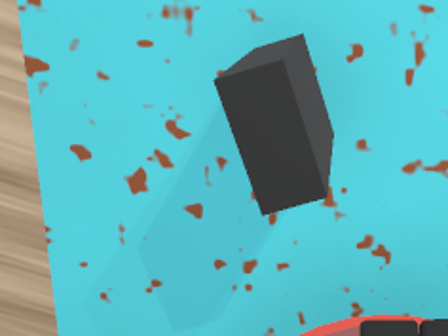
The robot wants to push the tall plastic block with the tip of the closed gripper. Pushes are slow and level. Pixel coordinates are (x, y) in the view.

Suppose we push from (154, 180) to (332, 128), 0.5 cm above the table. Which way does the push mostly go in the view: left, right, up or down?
right

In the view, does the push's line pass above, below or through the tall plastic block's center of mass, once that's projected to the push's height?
Below it

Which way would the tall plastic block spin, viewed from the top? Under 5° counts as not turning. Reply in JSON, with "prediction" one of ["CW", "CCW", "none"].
{"prediction": "CCW"}
